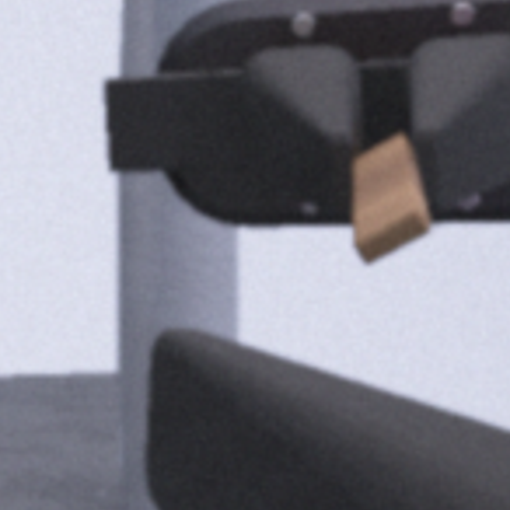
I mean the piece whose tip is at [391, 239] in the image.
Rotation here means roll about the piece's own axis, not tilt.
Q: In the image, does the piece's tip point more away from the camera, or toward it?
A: toward
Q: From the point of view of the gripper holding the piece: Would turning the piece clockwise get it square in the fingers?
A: no
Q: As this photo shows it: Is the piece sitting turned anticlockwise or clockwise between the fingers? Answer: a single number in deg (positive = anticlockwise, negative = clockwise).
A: 29
